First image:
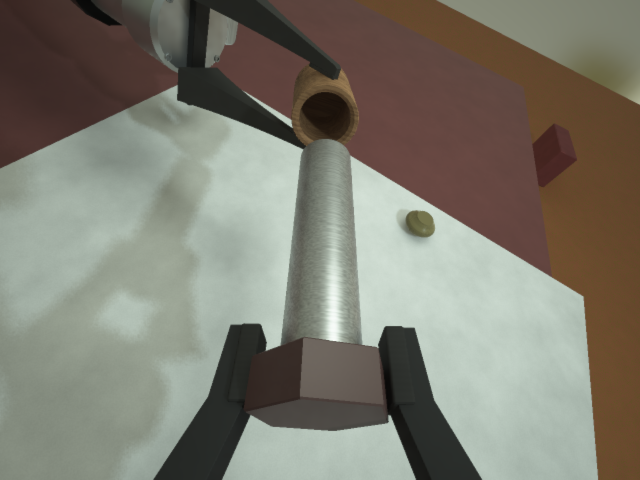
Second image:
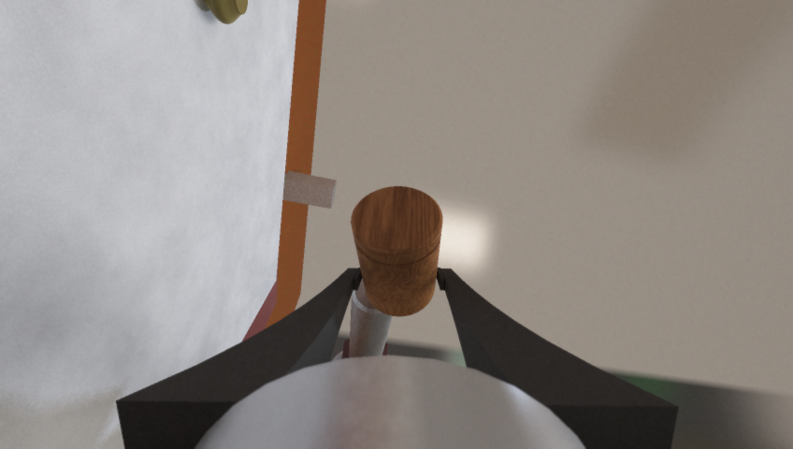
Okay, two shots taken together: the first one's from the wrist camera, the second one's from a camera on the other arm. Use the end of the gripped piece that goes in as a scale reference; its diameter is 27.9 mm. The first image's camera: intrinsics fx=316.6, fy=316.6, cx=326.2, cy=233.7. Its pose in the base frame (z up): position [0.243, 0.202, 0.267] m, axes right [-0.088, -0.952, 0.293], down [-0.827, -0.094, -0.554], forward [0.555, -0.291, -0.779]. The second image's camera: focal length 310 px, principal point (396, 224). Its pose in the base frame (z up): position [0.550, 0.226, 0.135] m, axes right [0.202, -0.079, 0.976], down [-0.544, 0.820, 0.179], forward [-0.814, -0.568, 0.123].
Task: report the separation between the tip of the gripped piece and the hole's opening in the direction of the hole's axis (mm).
15.5 mm

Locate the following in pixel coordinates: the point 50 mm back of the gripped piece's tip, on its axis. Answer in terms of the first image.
(324, 224)

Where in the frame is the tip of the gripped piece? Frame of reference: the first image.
(325, 158)

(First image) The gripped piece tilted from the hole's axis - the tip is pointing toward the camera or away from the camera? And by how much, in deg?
Toward, 8 deg

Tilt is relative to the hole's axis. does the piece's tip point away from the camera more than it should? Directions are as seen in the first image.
no

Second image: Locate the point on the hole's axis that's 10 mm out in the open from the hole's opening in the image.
(400, 293)

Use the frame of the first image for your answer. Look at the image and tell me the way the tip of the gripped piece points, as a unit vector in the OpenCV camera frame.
[0.01, -0.76, 0.65]

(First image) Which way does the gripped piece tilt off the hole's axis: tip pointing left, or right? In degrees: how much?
Right, 4 deg

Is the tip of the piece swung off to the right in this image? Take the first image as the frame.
Yes.

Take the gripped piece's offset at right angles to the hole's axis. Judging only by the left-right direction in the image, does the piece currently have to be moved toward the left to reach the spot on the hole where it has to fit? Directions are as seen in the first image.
No

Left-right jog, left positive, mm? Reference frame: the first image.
-1.9 mm

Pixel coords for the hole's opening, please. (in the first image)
(325, 120)

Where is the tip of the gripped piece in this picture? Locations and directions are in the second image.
(375, 290)

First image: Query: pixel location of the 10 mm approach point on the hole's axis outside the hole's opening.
(325, 127)

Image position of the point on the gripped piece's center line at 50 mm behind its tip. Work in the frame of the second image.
(369, 325)

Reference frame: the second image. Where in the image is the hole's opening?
(399, 283)

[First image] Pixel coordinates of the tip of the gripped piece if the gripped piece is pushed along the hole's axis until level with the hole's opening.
(324, 146)

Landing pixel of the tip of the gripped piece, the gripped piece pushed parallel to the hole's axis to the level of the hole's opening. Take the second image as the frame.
(372, 276)

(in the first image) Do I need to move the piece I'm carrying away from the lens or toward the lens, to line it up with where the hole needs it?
I need to move it toward the lens.

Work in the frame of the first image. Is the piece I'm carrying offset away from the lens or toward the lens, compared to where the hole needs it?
It's offset away from the lens.
